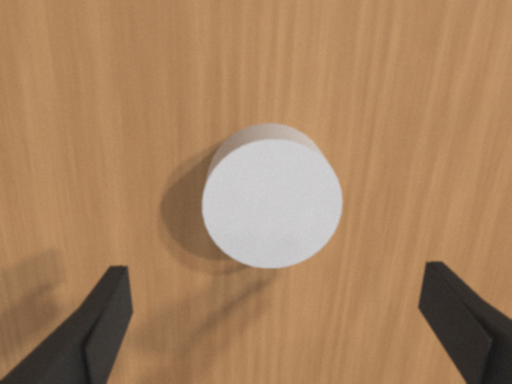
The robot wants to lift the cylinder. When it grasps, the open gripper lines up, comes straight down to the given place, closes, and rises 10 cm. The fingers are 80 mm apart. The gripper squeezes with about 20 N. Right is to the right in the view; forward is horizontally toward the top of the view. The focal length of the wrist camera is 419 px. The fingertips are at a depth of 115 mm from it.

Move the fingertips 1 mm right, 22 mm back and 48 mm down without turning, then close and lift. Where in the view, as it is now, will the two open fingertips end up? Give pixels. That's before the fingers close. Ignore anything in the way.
(169, 267) and (368, 265)

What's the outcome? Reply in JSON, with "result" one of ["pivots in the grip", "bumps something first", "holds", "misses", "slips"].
{"result": "misses"}

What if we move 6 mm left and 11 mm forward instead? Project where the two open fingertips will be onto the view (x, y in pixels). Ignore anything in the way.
(101, 253) and (403, 250)

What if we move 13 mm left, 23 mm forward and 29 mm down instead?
(102, 175) and (354, 174)

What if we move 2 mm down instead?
(132, 285) and (418, 281)

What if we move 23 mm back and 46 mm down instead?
(165, 270) and (366, 268)

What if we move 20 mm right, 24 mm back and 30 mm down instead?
(214, 297) and (432, 293)

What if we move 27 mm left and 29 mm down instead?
(70, 241) and (309, 238)

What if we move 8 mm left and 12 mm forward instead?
(93, 251) and (396, 247)

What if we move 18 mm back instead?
(137, 341) and (412, 336)
